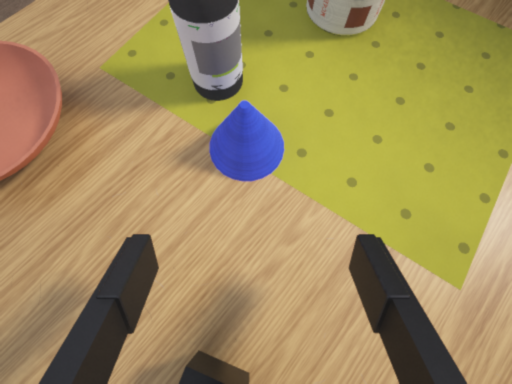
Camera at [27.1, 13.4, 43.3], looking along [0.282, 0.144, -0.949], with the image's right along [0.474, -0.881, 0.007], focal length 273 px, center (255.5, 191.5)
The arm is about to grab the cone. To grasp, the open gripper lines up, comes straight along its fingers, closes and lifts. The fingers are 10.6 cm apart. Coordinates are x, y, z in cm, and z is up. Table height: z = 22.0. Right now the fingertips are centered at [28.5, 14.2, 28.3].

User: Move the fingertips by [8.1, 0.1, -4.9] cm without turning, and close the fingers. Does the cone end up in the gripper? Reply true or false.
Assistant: false

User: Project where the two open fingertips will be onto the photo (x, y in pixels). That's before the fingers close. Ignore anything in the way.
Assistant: [234, 165] and [367, 166]
